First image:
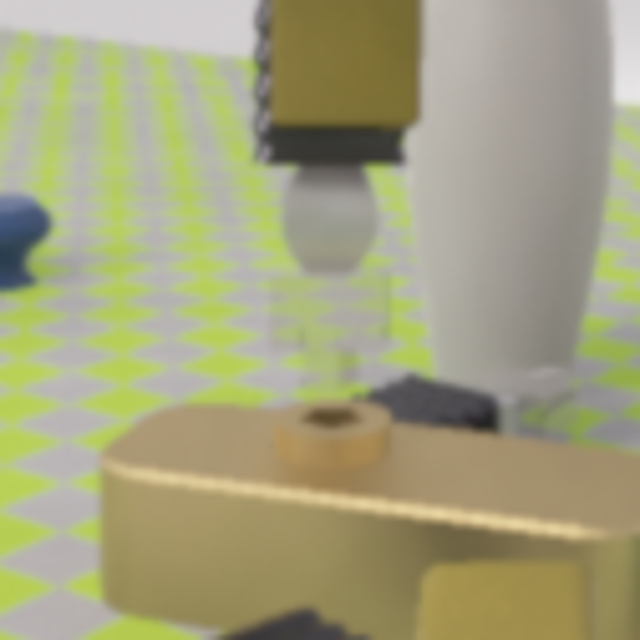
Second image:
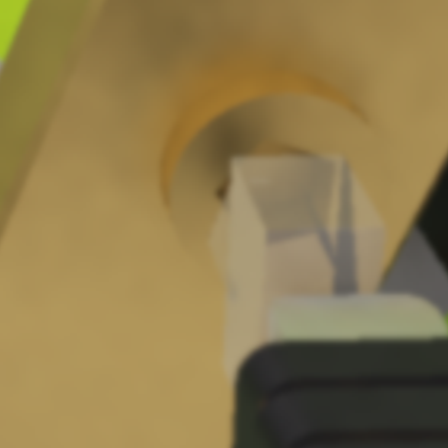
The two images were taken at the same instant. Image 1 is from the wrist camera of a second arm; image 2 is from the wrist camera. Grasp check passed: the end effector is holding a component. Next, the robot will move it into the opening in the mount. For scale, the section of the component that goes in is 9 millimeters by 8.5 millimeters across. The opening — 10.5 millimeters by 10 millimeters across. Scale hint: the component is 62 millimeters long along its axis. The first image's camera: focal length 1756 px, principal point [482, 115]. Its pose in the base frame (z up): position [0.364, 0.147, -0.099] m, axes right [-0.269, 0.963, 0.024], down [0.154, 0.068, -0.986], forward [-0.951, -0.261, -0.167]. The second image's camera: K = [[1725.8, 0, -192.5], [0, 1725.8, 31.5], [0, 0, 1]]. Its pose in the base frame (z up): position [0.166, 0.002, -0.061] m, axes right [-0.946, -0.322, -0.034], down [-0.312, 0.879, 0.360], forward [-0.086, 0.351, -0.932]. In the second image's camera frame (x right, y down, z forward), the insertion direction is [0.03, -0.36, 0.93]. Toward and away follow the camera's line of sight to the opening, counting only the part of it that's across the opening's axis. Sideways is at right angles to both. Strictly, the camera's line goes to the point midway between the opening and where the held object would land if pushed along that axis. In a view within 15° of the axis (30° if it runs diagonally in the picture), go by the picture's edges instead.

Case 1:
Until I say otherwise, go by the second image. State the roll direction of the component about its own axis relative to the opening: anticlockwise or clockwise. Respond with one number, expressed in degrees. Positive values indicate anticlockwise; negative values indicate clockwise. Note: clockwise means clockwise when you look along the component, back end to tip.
21
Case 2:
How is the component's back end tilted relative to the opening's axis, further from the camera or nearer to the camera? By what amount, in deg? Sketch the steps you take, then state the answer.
If it were straight, the component would be seen about 30° from end-on
It's seen about 30° from end-on
Its back end leans 30 - 30 = 0°
Answer: 0 degrees
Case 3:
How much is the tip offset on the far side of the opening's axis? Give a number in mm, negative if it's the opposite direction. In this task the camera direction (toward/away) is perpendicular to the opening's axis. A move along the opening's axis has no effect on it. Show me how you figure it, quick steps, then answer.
The second image: tip at [262, 221], opening at [279, 194]
The first image: tip at [327, 384], opening at [332, 417]
Let g be the gap along the axis, d the offset away from the second image's camera, and s the offset to the right in the second image
s ≈ -2.2 mm
In the second image it looks 1.4 mm out along the axis: 0.49 g + 0.87 d + 0.01 s = 1.4
In the first image it looks 5.2 mm out along the axis: 0.94 g + 0.15 d + 0.3 s = 5.2
Solving: g = 6.6 mm, d = -2.1 mm
Answer: -2.1
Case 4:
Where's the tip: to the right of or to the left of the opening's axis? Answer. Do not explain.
left
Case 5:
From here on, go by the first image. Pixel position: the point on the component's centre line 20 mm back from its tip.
[328, 263]
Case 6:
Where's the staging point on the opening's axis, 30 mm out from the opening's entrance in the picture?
[334, 237]
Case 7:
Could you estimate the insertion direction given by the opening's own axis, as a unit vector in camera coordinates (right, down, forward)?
[-0.02, 0.99, 0.17]
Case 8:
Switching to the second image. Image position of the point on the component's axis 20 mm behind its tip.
[321, 350]
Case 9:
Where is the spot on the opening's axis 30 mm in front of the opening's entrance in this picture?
[374, 388]
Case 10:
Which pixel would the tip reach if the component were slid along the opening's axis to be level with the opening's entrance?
[246, 186]
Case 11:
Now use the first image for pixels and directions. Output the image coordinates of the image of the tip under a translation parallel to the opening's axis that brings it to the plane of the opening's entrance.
[327, 423]
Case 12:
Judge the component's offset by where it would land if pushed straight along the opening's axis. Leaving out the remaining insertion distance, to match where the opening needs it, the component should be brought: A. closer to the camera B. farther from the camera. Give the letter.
B
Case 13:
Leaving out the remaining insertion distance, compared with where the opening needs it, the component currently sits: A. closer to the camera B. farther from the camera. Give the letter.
A
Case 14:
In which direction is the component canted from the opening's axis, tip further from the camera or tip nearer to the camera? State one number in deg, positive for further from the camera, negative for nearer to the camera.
0
